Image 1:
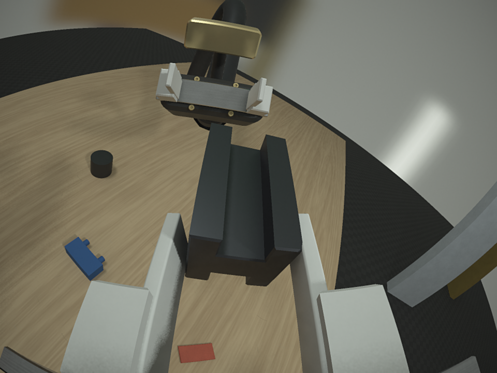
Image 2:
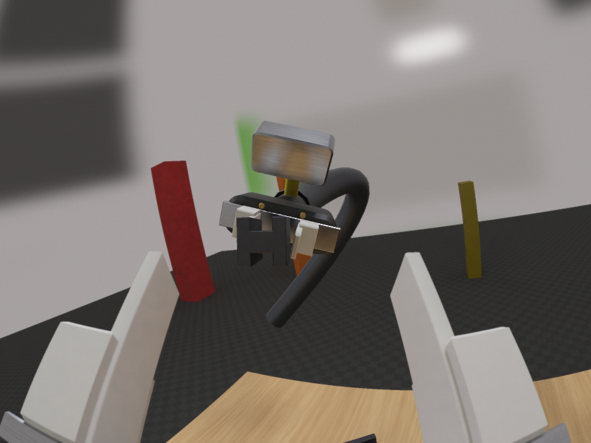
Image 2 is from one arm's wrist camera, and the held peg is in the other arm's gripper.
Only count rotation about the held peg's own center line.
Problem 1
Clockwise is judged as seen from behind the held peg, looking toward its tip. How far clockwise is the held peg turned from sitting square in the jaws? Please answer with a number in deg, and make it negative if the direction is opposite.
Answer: 14
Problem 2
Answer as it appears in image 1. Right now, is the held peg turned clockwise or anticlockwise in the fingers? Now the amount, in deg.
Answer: Clockwise, 14 degrees
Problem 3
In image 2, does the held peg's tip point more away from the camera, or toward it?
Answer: Toward
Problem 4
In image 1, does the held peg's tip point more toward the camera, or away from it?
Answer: Away
